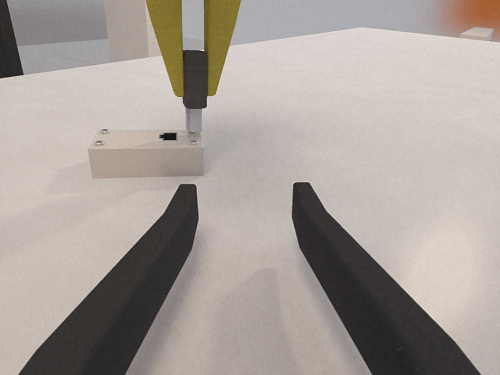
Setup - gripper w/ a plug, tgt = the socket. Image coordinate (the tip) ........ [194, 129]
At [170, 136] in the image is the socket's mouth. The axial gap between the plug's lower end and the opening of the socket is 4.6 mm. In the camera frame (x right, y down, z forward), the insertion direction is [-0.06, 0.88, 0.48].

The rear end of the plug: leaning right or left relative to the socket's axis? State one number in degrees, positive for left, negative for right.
0
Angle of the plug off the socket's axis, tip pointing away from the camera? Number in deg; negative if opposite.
-2
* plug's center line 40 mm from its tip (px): [194, 62]
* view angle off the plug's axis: 72°
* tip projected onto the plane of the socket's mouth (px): [195, 136]
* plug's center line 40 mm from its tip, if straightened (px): [194, 62]
